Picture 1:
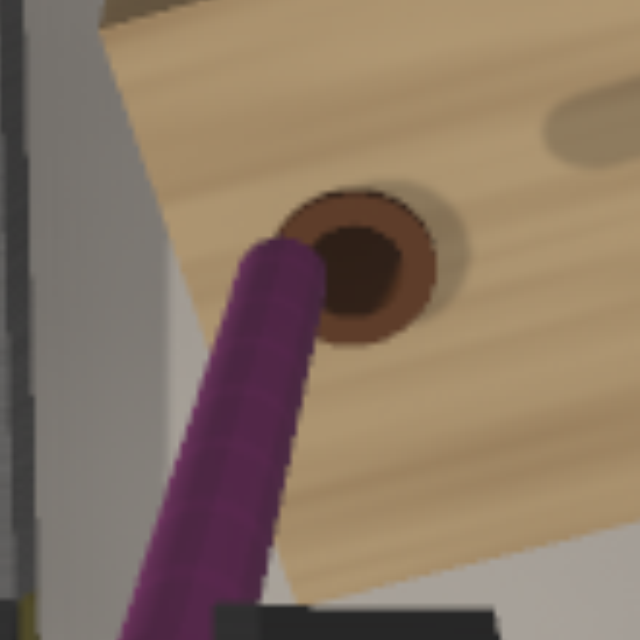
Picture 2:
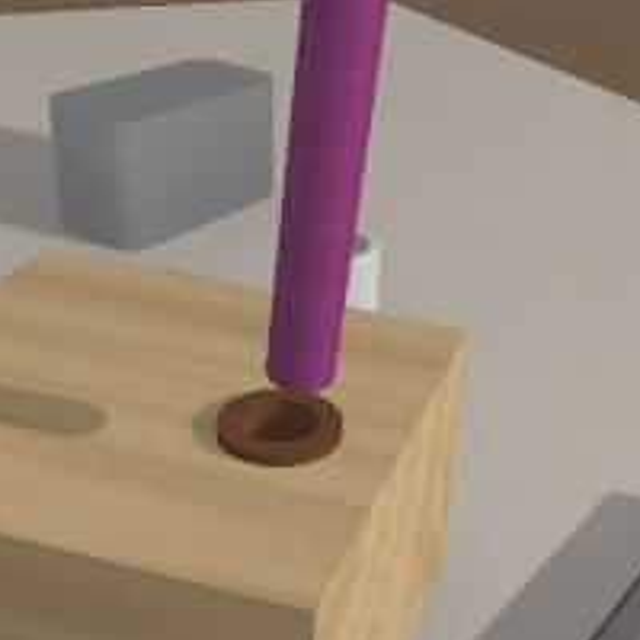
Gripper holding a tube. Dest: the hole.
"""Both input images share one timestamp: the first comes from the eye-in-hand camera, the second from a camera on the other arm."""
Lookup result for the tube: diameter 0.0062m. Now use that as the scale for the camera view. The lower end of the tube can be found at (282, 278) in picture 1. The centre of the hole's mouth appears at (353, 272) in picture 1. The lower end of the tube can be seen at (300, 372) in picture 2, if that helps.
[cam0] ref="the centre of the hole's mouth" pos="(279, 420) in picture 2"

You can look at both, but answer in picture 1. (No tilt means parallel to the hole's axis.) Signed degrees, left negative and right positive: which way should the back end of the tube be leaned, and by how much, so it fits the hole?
+7°
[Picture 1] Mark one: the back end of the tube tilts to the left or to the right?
left
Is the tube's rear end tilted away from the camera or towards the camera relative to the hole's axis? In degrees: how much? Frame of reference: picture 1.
3° towards
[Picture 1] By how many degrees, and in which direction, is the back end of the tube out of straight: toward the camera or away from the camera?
3°, toward the camera
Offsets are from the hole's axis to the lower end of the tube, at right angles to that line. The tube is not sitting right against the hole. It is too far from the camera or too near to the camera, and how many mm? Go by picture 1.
Too near to the camera, by 4.6 mm.
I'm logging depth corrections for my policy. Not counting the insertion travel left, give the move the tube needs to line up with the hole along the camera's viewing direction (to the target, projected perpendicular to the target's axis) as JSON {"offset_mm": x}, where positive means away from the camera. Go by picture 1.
{"offset_mm": 4.6}
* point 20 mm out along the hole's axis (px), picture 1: (371, 409)
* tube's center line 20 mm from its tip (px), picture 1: (245, 416)
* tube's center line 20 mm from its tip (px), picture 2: (324, 169)
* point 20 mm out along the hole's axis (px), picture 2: (281, 231)
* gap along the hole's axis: 0.0094 m
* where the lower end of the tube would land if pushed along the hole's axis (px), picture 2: (298, 459)
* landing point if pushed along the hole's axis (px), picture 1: (279, 221)
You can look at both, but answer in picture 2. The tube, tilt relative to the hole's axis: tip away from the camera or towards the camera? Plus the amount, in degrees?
6° away
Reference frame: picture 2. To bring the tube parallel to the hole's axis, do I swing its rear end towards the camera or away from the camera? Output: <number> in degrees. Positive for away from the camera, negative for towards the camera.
+6
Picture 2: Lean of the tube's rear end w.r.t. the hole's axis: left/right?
right
